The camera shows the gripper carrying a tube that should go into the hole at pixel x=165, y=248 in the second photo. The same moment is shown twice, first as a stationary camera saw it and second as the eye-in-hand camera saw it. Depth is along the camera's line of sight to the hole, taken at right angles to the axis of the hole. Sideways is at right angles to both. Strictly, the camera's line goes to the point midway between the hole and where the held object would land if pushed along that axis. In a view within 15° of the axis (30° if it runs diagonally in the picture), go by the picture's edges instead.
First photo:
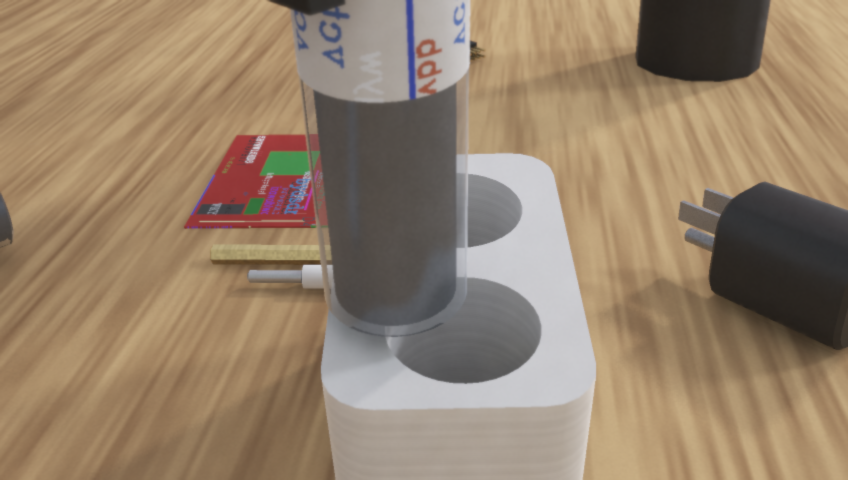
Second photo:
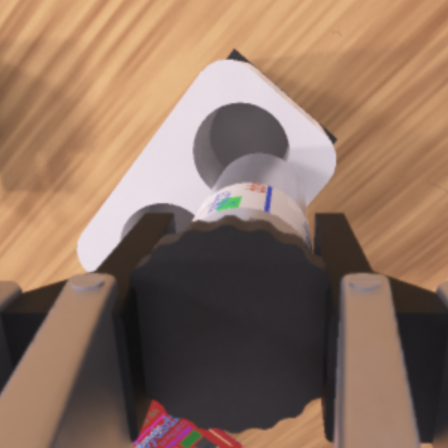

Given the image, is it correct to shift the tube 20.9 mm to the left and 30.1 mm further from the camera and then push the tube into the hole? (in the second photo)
Yes. It's already straight, so go ahead.
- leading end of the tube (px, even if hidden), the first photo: (396, 291)
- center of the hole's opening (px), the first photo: (456, 208)
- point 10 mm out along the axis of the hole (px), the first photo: (456, 172)
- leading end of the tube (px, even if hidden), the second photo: (260, 198)
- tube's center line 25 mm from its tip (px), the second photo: (256, 217)
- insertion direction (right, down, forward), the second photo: [0.00, -0.35, 0.94]
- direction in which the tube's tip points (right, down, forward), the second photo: [0.01, -0.35, 0.94]
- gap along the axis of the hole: 3.7 mm
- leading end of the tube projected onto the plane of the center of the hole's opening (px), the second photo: (260, 195)
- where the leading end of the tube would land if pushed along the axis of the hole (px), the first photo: (397, 305)
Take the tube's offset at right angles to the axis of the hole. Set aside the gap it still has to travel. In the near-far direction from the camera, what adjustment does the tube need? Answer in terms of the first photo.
Move it farther from the camera.
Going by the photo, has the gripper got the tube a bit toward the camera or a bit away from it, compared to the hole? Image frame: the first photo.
A bit toward the camera, 34.0 mm.
